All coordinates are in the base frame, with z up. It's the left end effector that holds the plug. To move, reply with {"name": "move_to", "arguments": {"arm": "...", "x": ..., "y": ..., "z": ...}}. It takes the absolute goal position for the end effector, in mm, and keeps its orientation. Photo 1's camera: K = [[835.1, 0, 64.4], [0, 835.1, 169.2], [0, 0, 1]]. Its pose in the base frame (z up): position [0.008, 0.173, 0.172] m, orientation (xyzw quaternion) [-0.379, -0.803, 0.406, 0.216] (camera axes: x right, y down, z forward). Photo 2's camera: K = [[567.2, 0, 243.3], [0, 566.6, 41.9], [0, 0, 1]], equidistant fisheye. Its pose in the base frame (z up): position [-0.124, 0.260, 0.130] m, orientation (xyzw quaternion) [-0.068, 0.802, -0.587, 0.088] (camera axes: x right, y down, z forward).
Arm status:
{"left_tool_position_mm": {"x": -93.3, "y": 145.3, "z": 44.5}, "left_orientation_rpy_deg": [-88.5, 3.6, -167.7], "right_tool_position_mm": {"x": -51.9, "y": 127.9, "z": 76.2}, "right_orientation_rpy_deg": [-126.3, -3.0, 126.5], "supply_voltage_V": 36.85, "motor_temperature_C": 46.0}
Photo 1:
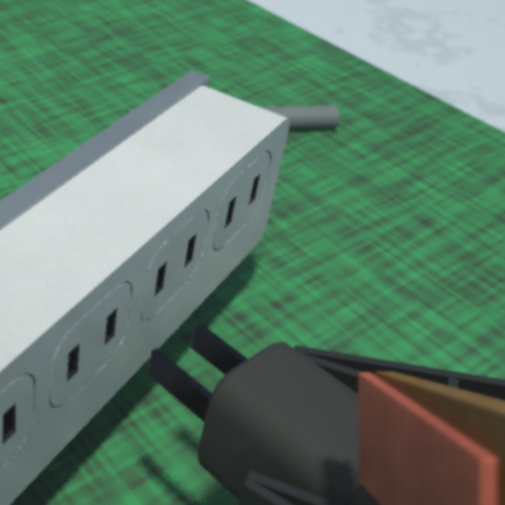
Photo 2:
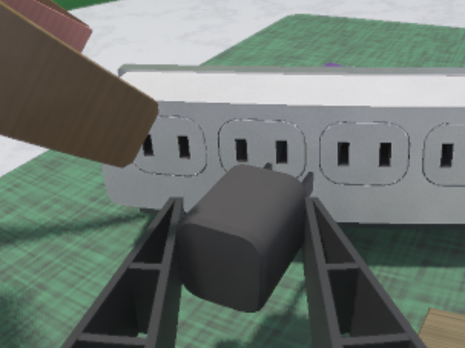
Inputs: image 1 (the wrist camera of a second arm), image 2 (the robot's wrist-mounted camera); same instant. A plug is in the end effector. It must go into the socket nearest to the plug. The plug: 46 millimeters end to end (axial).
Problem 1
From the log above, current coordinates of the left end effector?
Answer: {"x": -93.3, "y": 145.3, "z": 44.5}
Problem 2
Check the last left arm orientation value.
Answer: [-88.5, 3.6, -167.7]
